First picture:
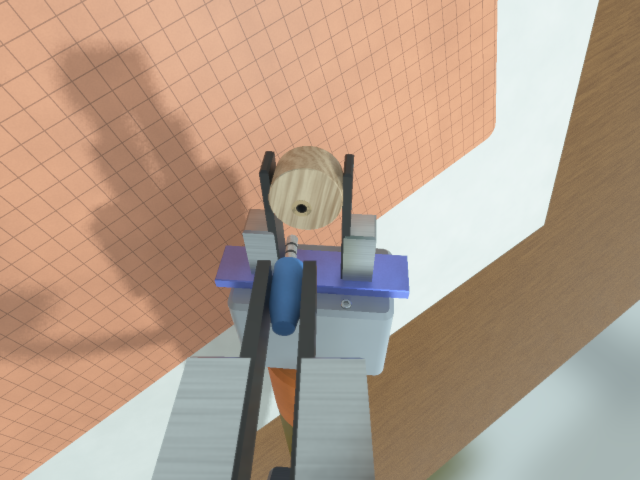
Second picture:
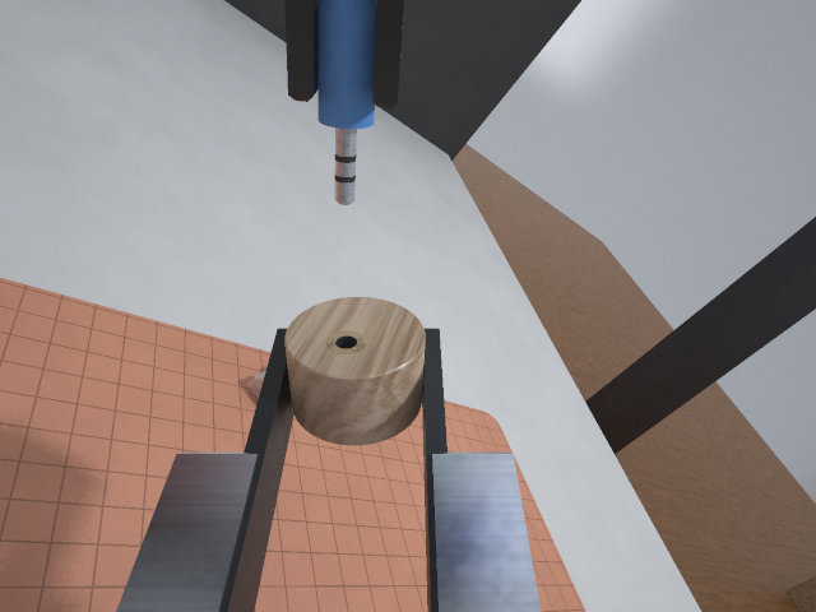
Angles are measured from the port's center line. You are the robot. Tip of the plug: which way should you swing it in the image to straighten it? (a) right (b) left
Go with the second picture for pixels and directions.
a

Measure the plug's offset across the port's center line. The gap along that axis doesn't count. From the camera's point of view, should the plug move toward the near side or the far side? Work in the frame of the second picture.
Toward the near side.
